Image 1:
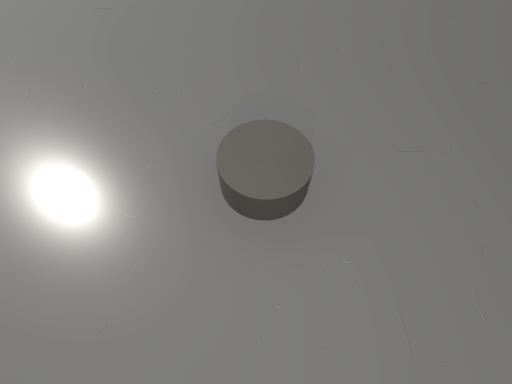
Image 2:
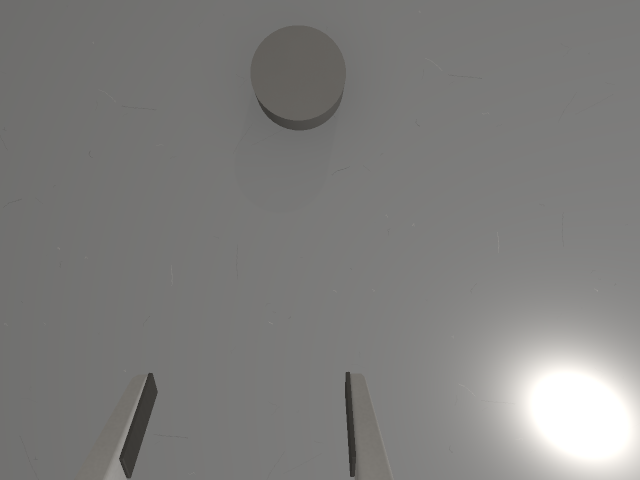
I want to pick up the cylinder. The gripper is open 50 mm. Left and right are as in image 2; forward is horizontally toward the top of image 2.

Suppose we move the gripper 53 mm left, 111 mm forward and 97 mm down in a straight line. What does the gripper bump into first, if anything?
Nothing
